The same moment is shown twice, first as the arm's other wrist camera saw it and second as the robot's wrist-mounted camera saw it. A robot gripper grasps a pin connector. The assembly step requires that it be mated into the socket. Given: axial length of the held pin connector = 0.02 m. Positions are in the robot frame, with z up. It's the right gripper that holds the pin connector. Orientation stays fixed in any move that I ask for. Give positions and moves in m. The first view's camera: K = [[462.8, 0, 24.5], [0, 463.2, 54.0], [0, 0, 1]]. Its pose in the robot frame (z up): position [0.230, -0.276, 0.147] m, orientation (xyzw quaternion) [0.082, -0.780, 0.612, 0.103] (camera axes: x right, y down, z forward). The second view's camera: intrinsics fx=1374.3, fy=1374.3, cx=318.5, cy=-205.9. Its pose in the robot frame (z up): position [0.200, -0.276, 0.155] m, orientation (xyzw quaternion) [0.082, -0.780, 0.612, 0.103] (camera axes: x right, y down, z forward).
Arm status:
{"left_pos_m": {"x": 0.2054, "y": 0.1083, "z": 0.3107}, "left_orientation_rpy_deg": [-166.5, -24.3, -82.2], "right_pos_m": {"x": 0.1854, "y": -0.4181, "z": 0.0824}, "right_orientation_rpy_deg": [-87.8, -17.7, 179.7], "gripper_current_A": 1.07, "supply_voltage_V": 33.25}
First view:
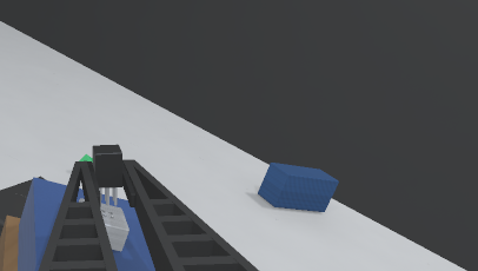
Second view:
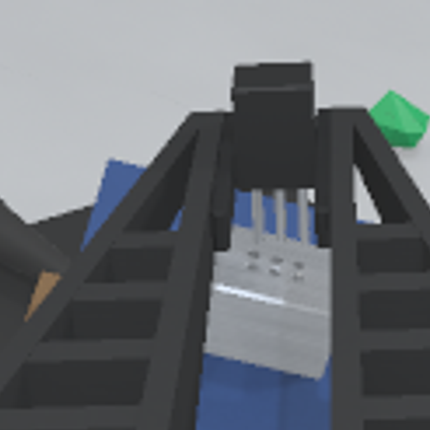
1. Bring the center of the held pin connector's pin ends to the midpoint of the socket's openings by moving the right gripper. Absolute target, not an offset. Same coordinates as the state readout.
{"x": 0.1850, "y": -0.4186, "z": 0.0781}
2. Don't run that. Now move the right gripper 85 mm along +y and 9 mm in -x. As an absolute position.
{"x": 0.1764, "y": -0.3331, "z": 0.0824}
